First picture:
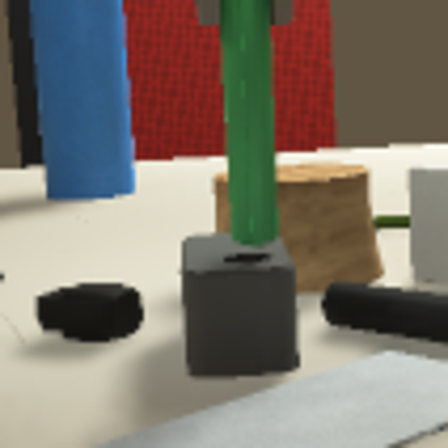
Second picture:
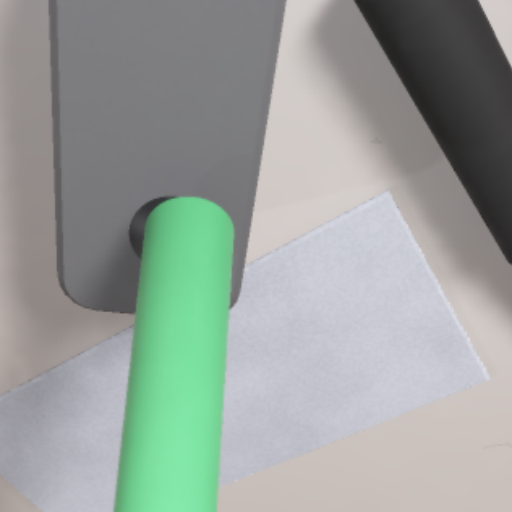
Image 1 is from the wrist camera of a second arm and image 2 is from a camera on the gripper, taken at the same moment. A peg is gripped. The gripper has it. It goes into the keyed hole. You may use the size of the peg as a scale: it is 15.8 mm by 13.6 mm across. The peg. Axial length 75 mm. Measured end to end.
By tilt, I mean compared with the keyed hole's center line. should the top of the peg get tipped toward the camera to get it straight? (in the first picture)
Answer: no

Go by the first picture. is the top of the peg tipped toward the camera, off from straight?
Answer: yes

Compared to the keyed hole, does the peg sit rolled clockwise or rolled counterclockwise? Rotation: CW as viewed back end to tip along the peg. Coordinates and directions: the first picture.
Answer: Counterclockwise

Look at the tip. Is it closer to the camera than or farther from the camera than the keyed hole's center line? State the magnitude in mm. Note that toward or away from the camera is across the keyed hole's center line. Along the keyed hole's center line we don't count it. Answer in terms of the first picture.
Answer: 4.8 mm farther

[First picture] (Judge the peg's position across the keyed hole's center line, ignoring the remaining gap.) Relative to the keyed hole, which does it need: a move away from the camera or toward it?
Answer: toward

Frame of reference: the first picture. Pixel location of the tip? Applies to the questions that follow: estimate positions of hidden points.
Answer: (255, 237)

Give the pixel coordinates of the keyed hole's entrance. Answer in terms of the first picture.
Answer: (247, 257)

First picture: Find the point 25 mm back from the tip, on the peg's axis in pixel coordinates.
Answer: (251, 152)

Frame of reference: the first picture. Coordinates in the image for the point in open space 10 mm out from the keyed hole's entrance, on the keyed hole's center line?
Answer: (245, 222)

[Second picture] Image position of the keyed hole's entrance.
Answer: (172, 235)

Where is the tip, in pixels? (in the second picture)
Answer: (189, 229)

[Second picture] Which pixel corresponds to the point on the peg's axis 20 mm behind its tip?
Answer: (180, 332)

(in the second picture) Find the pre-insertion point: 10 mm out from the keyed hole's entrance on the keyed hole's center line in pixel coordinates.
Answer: (168, 275)

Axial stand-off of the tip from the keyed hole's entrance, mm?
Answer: 4.8 mm

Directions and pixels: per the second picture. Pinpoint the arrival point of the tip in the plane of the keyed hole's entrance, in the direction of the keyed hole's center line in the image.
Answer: (191, 210)

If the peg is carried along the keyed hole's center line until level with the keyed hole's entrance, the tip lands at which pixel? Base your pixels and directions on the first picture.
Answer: (255, 254)

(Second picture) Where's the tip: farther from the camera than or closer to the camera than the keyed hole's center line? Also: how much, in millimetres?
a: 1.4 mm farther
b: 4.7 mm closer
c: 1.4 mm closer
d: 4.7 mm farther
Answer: b

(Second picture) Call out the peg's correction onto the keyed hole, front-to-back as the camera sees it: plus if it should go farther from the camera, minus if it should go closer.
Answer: +4.7 mm
